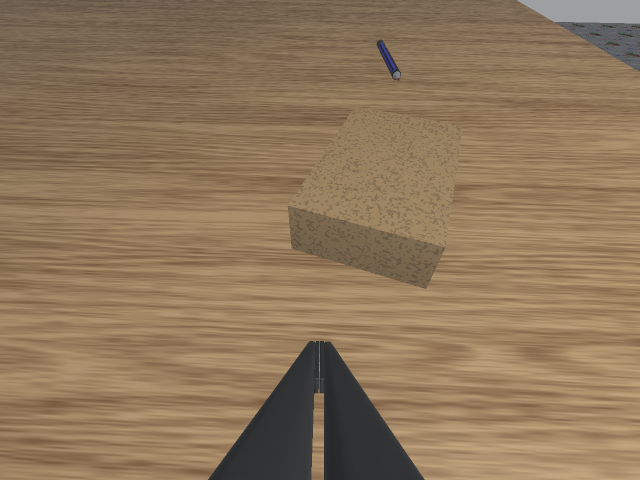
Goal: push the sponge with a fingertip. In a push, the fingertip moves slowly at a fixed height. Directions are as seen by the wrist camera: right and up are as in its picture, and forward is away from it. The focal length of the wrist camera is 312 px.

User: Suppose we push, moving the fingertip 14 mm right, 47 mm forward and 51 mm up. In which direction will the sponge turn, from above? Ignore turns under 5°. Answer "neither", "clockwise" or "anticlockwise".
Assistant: clockwise

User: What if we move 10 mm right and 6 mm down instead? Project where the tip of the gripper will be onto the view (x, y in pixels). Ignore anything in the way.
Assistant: (350, 364)
